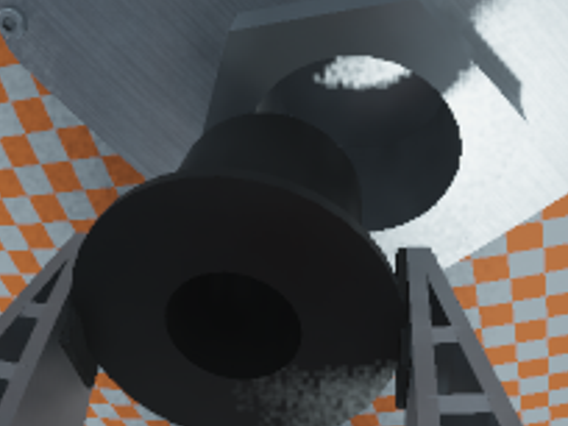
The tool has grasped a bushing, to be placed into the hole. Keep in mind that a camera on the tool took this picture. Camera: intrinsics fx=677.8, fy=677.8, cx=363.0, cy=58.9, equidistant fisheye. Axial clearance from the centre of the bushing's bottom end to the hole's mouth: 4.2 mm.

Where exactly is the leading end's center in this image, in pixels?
(268, 199)

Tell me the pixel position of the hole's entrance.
(354, 152)

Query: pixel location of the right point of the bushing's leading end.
(359, 214)

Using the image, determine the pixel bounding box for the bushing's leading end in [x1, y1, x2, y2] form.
[178, 112, 361, 275]

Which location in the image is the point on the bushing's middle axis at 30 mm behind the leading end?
(233, 326)

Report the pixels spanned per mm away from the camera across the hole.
5.7

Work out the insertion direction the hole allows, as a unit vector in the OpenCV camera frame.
[0.03, -0.45, 0.89]

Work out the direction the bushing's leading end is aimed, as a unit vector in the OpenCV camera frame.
[0.00, -0.27, 0.96]

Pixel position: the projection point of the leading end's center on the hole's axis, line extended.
(353, 169)

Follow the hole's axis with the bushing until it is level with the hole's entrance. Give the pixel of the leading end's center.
(272, 182)

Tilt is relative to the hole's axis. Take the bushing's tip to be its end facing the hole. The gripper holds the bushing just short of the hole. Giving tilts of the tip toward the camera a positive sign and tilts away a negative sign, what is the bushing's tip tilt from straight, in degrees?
-11°

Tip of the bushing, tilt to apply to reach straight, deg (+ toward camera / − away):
11°

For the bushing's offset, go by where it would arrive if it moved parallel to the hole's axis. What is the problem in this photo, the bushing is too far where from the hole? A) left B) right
A

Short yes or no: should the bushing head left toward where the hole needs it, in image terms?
No

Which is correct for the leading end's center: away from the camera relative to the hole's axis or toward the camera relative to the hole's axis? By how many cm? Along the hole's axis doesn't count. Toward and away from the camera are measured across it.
away, 0.78 cm
